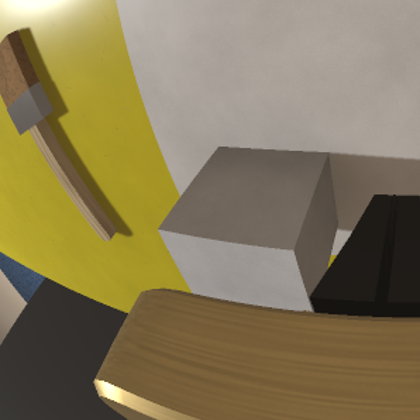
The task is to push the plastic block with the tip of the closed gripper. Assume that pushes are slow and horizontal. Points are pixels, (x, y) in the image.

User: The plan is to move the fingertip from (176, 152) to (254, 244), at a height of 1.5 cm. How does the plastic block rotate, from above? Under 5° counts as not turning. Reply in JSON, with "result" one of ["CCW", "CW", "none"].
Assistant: {"result": "CCW"}
